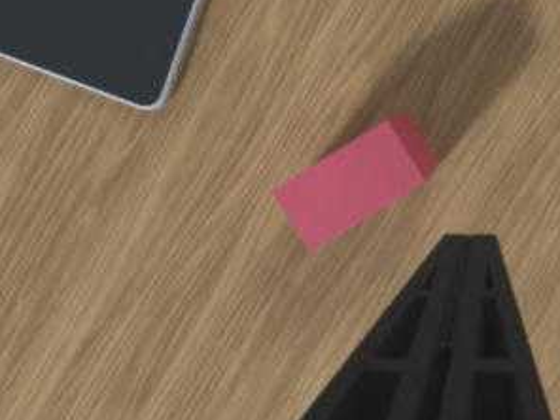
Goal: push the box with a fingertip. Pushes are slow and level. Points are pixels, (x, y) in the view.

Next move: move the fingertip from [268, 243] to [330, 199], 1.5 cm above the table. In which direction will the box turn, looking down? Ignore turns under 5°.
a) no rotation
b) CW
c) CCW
a
